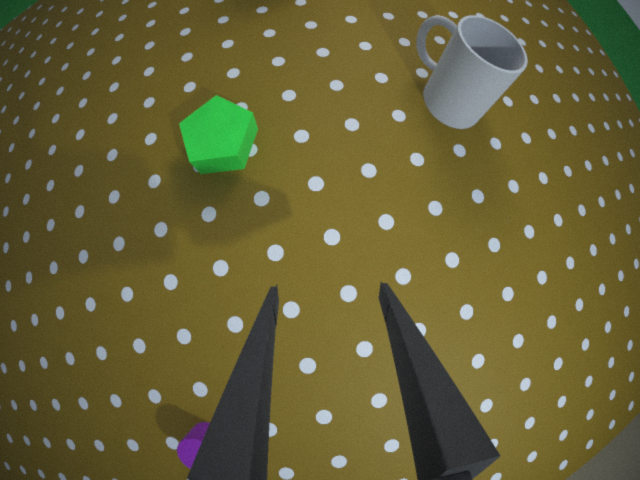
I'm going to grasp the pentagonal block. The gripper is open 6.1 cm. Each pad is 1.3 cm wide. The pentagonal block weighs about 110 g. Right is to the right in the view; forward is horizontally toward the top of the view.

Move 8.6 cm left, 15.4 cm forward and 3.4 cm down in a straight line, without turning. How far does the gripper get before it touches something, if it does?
All the way
